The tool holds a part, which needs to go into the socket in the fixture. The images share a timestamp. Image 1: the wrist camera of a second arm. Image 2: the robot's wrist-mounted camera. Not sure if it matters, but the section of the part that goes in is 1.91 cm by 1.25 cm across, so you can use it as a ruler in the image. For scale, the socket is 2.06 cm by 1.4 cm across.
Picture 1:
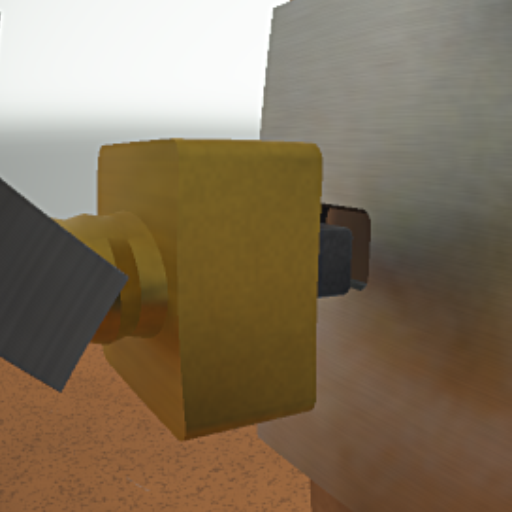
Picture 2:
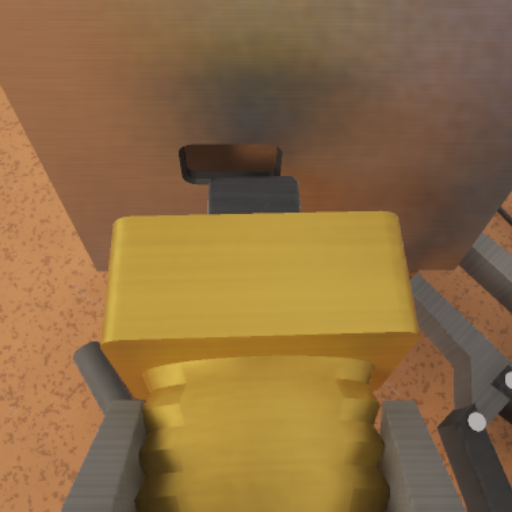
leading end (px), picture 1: (325, 255)
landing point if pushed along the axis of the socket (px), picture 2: (252, 168)

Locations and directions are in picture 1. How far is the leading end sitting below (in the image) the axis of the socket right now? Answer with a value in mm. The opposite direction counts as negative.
+2

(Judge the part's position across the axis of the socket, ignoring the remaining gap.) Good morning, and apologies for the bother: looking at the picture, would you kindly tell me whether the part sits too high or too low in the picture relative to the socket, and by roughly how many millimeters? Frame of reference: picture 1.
Too low, by 2 mm
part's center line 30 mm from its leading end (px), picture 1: (178, 267)
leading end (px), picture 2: (253, 191)
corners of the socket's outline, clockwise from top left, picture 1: (315, 206), (369, 215), (365, 287), (313, 271)

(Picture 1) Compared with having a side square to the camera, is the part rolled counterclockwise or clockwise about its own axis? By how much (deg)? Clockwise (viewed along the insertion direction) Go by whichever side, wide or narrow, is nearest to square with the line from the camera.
clockwise, 10 degrees

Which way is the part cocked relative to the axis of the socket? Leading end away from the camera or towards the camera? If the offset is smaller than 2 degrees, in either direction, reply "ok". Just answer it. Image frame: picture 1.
ok
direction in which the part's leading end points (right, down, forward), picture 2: [-0.04, -0.85, 0.53]
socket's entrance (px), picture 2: (231, 165)
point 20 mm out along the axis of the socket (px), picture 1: (249, 249)
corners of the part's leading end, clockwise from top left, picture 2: (210, 177), (296, 175), (292, 204), (213, 205)
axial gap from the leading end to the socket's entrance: 6 mm
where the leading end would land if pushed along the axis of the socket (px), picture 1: (351, 253)

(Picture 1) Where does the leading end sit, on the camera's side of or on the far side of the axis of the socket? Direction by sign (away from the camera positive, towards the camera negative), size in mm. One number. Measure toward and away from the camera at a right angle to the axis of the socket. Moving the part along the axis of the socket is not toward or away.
-5

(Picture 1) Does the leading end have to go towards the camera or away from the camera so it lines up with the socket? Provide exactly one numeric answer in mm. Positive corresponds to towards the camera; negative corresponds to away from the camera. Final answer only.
-5
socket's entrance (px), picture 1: (338, 244)
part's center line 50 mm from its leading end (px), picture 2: (261, 435)
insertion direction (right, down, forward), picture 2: [-0.02, -0.85, 0.53]
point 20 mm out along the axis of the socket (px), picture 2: (229, 246)

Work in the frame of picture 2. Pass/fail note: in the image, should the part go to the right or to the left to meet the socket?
To the left

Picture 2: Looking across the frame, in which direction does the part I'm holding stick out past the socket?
To the right.
